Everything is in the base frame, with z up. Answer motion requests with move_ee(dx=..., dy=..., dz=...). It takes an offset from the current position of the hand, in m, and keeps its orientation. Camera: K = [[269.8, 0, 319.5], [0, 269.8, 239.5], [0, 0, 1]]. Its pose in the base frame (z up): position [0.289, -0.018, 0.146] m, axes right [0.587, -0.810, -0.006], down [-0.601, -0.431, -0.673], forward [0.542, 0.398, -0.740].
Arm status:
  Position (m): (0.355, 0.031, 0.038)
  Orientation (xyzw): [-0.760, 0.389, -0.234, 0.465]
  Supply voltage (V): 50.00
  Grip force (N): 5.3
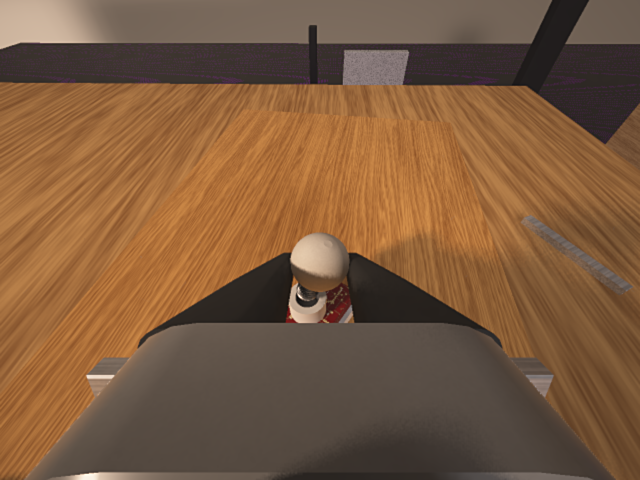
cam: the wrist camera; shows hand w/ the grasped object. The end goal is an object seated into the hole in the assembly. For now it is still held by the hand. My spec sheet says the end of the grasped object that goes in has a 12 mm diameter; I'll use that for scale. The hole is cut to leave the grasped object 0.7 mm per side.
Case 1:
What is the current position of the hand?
(0.355, 0.031, 0.038)

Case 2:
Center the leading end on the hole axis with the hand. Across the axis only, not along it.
move_ee(dx=0.000, dy=0.000, dz=0.000)
